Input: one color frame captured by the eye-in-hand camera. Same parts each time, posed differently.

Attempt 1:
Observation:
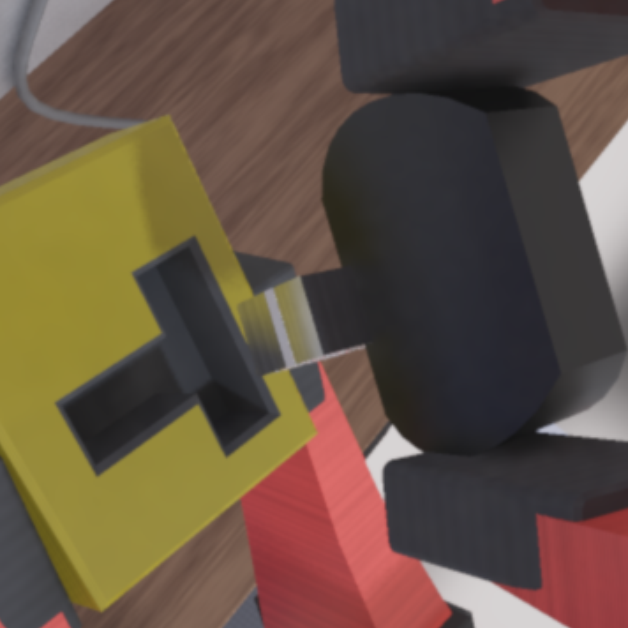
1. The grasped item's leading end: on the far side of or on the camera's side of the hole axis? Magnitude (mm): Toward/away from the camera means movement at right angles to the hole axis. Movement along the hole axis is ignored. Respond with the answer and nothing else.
far side, 9 mm
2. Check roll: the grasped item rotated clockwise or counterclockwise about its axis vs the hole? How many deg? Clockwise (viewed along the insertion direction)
clockwise, 18°
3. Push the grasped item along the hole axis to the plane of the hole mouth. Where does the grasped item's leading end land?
[221, 327]
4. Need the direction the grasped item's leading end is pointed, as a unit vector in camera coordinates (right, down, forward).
[-0.62, 0.16, 0.77]
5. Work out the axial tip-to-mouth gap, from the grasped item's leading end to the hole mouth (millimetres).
23 mm

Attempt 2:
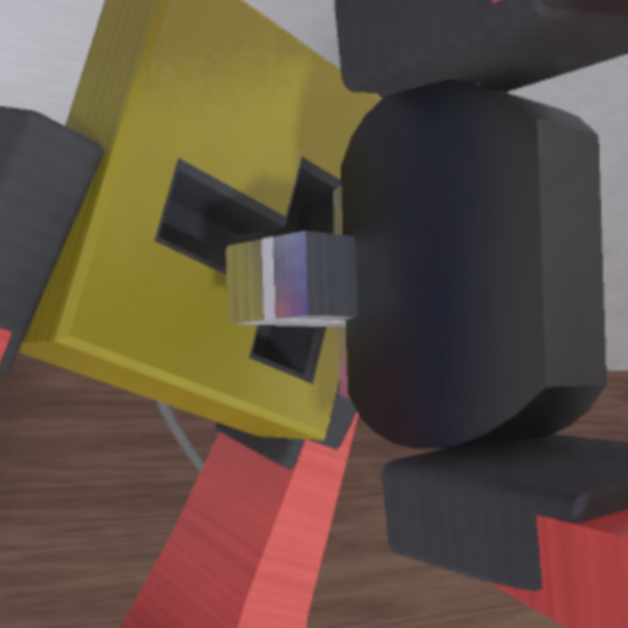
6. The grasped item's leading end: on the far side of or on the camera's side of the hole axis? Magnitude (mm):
camera's side, 3 mm
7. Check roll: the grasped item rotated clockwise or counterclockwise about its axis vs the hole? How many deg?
counterclockwise, 19°
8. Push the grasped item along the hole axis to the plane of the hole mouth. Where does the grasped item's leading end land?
[248, 297]
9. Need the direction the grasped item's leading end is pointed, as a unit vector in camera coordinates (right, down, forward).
[-0.72, 0.02, 0.70]
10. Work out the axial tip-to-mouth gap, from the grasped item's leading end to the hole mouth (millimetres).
12 mm

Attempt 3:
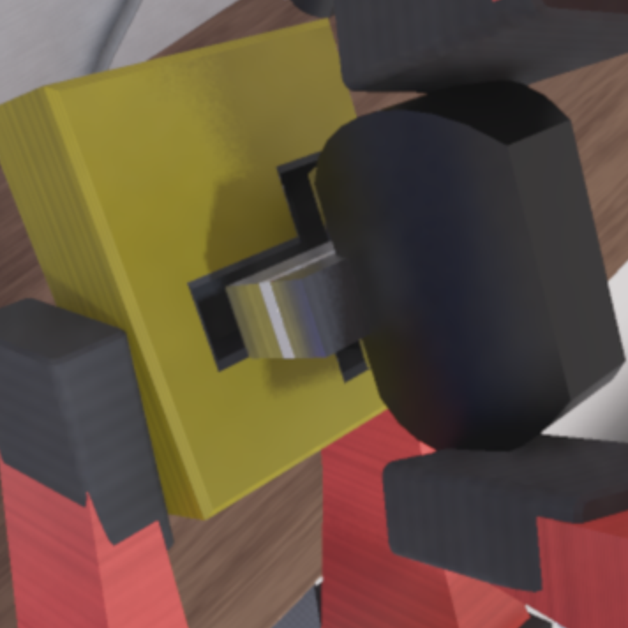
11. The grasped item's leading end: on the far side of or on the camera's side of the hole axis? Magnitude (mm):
0 mm
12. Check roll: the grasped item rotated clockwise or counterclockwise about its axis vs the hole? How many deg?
0°
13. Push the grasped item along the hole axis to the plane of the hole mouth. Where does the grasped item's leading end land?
[293, 286]
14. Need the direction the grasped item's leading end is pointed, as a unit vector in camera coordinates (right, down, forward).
[-0.70, -0.01, 0.71]
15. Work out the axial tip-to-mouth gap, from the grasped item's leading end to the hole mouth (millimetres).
4 mm

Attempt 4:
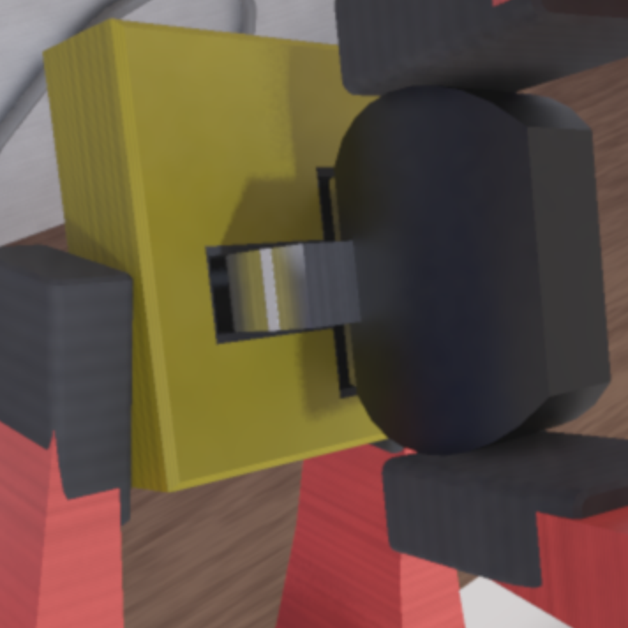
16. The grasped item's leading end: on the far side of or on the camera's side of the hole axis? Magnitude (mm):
0 mm
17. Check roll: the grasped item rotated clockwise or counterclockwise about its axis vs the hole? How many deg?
0°
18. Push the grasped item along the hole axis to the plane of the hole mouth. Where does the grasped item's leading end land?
[308, 286]
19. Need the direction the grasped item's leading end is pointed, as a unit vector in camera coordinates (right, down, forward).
[-0.70, -0.01, 0.71]
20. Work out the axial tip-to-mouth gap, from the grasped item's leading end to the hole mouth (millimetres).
1 mm

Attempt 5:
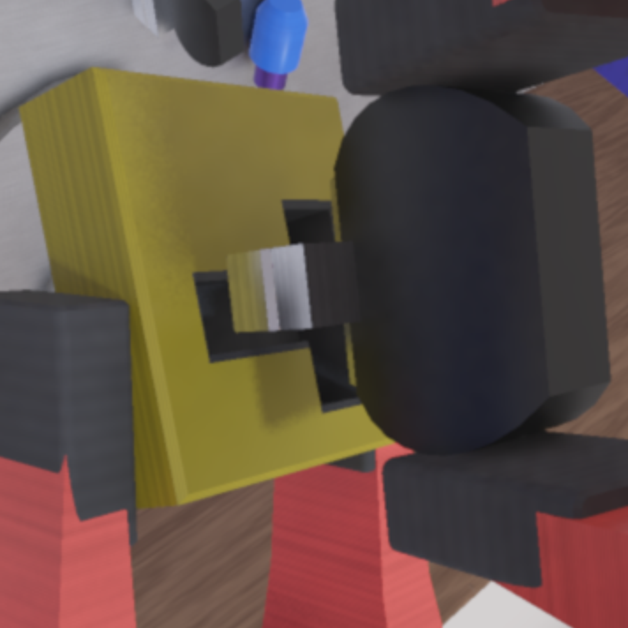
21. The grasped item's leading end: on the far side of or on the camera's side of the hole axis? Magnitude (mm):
camera's side, 4 mm
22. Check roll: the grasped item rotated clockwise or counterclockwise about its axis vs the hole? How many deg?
0°
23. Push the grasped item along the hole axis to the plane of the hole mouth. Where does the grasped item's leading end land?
[260, 299]
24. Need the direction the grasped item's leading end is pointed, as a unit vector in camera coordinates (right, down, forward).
[-0.70, -0.01, 0.71]
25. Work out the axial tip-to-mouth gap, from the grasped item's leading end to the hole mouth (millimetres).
9 mm

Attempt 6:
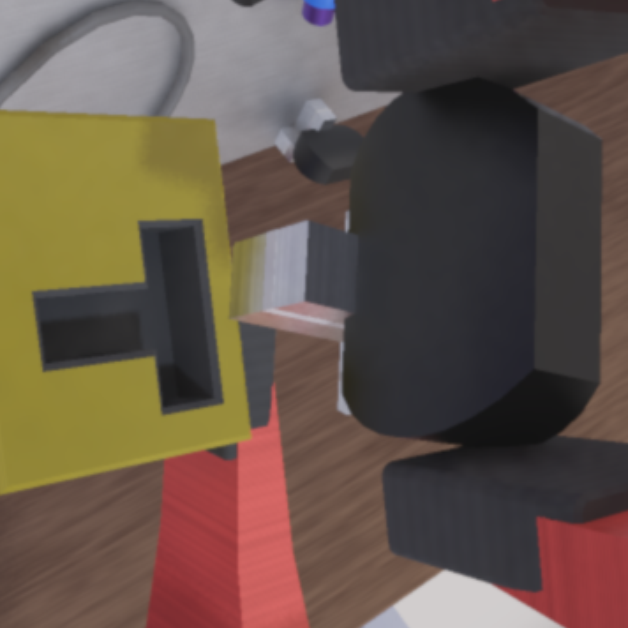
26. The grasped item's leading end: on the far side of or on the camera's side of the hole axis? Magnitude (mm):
far side, 3 mm
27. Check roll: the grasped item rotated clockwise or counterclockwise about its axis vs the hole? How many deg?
clockwise, 15°
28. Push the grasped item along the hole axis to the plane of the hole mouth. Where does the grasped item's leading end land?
[150, 316]
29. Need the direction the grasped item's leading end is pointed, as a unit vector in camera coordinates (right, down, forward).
[-0.69, 0.08, 0.72]
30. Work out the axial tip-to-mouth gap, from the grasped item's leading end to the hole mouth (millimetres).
37 mm

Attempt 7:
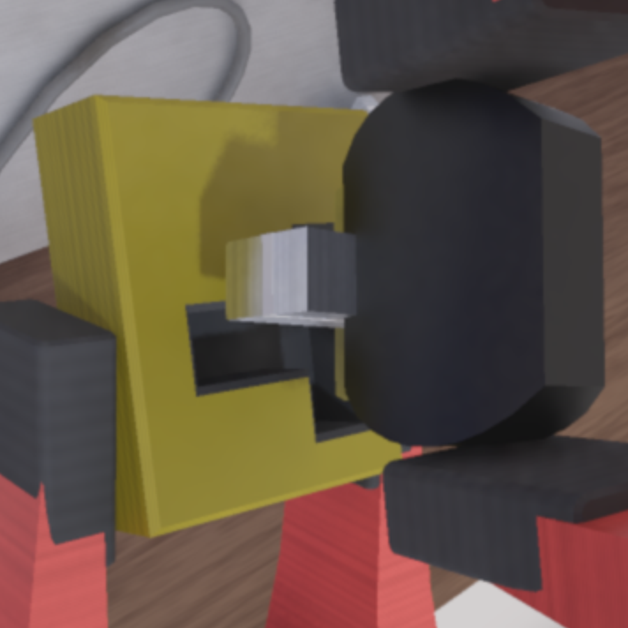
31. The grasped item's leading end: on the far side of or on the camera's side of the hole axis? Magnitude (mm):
camera's side, 2 mm
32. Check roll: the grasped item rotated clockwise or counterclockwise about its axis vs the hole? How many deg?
clockwise, 9°
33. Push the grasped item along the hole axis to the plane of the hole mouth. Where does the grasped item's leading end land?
[266, 295]
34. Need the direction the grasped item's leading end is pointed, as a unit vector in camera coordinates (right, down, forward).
[-0.73, 0.02, 0.69]
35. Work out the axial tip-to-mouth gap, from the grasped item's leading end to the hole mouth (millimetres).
8 mm
